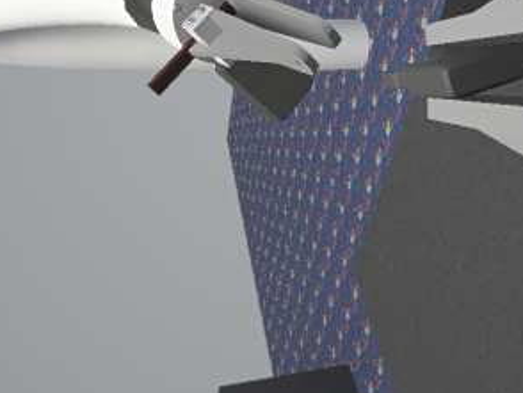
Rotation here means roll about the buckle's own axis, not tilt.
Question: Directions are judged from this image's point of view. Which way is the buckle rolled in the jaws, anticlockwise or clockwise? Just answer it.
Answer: Anticlockwise
